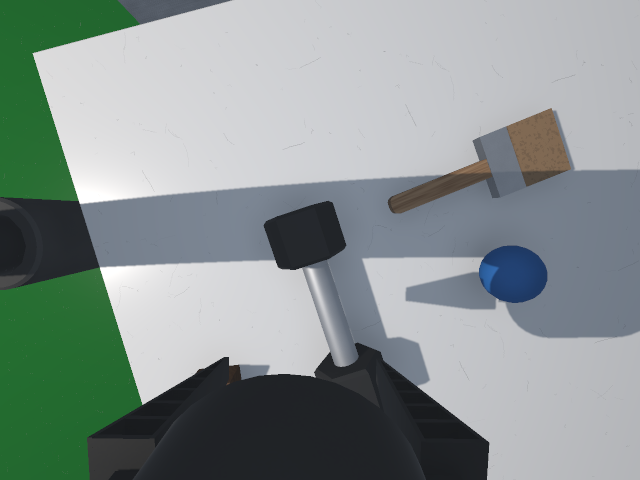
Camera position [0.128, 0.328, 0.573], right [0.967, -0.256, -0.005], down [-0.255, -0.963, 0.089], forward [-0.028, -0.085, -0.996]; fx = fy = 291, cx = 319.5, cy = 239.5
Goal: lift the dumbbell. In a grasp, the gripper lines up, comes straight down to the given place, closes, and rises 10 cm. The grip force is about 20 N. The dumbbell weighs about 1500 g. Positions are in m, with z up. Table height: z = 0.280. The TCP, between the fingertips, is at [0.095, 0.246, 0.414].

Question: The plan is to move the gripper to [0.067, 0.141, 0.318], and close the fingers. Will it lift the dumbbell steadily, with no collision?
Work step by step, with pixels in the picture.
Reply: Open fingertips: [264, 424] and [354, 425]
Their height above the table: 0.038 m
Way in: clear.
Between the pads: nothing. They close 0.002 m to the side of it.
Answer: No

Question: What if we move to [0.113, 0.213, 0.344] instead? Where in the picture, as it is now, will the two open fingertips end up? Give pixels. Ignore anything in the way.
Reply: [288, 354] and [391, 355]

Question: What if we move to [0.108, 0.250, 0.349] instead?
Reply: [269, 315] and [375, 316]
